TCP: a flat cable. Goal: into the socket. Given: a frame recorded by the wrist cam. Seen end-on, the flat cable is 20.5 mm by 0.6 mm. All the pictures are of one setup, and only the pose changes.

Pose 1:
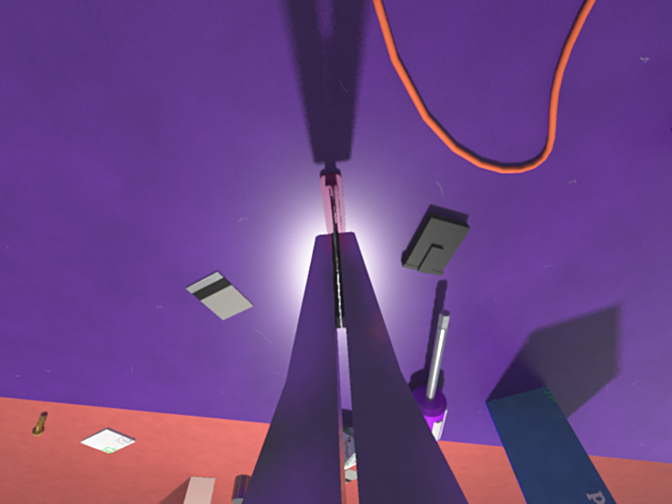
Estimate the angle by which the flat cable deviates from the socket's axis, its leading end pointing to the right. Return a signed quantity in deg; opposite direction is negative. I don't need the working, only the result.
0

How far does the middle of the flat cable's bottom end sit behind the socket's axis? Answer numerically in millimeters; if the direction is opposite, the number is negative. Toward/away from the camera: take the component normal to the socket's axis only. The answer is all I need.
0.0
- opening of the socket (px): [333, 212]
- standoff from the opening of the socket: 5.2 mm

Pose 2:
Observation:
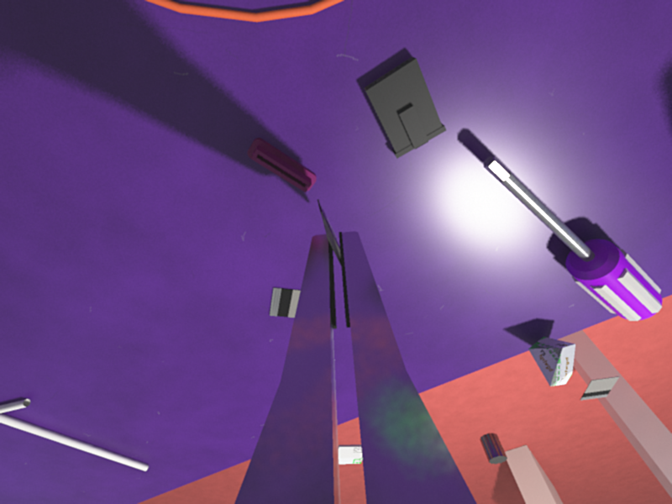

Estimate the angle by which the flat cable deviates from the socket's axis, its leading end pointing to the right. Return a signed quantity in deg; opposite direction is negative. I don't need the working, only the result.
-5

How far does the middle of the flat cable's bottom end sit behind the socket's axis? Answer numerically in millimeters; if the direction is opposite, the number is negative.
15.8
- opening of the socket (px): [282, 171]
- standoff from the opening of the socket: 9.4 mm

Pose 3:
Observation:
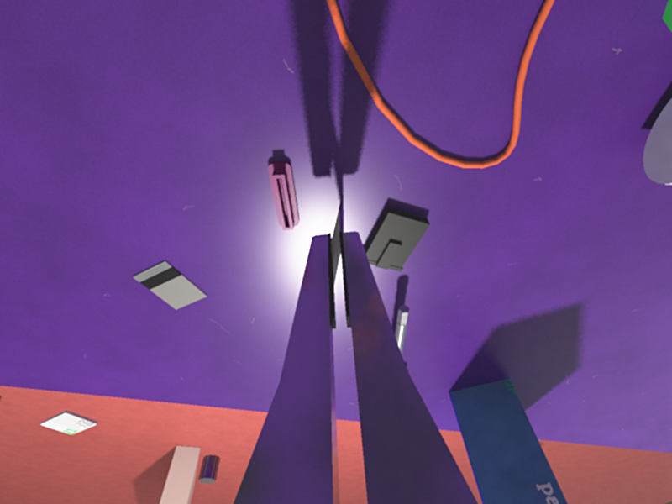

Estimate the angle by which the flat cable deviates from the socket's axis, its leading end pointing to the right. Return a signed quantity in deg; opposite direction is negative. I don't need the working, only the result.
10

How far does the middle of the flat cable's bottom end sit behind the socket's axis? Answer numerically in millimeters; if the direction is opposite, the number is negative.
4.7
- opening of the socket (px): [283, 204]
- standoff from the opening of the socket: 0.7 mm

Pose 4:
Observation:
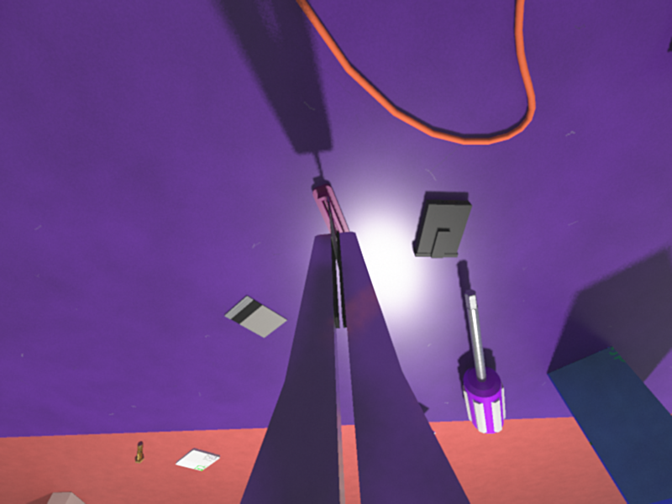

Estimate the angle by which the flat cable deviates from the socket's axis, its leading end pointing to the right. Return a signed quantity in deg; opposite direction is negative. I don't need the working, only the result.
-1

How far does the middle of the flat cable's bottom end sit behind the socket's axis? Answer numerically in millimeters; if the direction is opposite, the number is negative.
-6.4
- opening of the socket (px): [332, 221]
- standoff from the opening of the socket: 9.2 mm

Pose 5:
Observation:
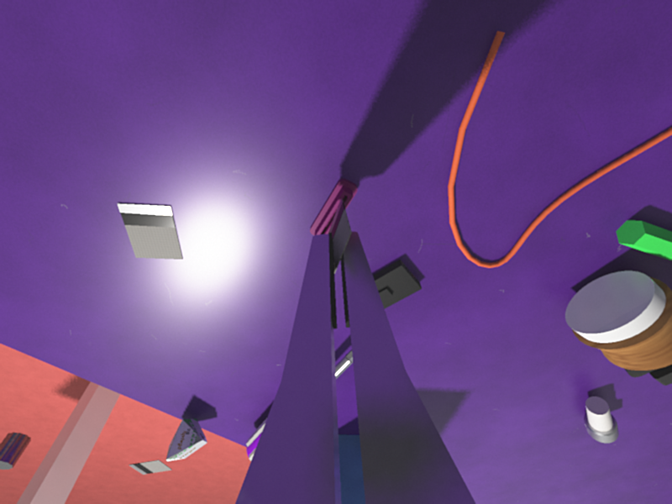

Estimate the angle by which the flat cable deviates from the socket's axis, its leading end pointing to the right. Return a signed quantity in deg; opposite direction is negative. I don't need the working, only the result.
-3

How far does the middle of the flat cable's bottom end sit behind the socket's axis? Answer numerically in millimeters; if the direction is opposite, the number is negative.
0.3
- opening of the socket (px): [333, 217]
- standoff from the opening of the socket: 2.5 mm

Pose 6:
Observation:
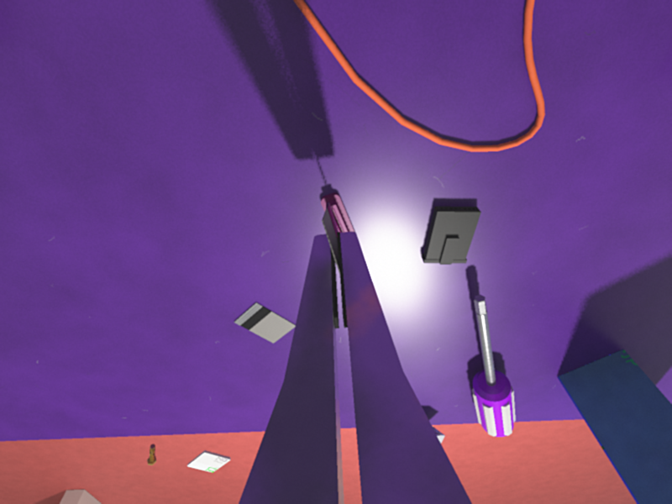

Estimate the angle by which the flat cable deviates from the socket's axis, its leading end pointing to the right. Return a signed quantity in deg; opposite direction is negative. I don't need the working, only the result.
4

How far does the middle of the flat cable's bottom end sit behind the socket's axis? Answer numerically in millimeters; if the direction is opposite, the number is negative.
-6.5
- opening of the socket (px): [341, 229]
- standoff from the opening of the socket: 7.6 mm
